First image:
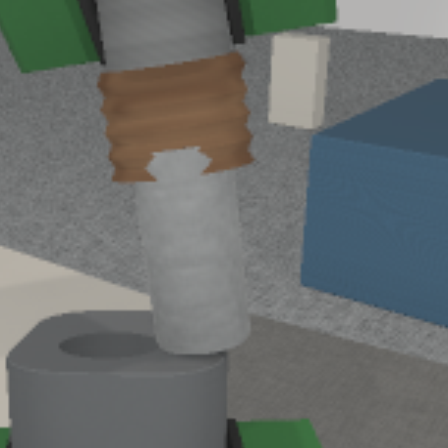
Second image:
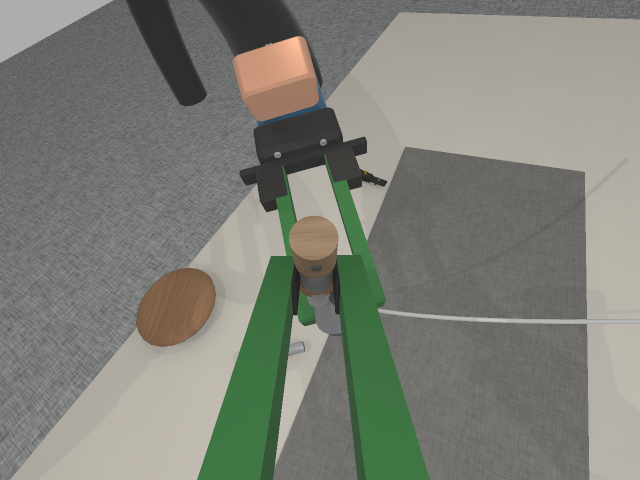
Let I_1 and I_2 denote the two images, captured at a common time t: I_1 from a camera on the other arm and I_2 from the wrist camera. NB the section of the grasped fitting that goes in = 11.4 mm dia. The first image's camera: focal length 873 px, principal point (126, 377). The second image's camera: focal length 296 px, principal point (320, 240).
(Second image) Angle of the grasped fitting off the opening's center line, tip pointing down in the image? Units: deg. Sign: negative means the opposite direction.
+6

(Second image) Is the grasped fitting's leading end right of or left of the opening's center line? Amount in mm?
11.5 mm left

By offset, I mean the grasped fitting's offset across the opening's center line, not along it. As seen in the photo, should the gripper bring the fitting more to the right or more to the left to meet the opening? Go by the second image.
It should bring it more to the right.

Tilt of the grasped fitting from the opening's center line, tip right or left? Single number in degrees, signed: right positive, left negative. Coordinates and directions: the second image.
-6

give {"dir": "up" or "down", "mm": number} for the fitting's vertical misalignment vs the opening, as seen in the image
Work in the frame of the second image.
{"dir": "down", "mm": 1.3}

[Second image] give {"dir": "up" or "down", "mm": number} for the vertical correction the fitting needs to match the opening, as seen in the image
{"dir": "up", "mm": 1.3}
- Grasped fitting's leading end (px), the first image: (203, 338)
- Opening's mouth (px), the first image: (109, 344)
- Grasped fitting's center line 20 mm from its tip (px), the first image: (182, 174)
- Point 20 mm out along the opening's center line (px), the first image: (105, 179)
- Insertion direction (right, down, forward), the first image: [0.02, 0.96, 0.29]
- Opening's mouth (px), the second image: (340, 294)
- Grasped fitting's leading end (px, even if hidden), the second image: (318, 297)
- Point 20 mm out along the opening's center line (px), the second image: (337, 287)
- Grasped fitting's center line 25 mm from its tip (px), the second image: (317, 282)
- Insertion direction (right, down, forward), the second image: [0.13, 0.34, 0.93]
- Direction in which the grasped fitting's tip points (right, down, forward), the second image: [0.01, 0.43, 0.90]
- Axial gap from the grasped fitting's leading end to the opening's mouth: 0.9 mm
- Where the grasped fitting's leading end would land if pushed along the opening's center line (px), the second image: (318, 297)
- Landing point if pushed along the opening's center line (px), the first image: (203, 345)
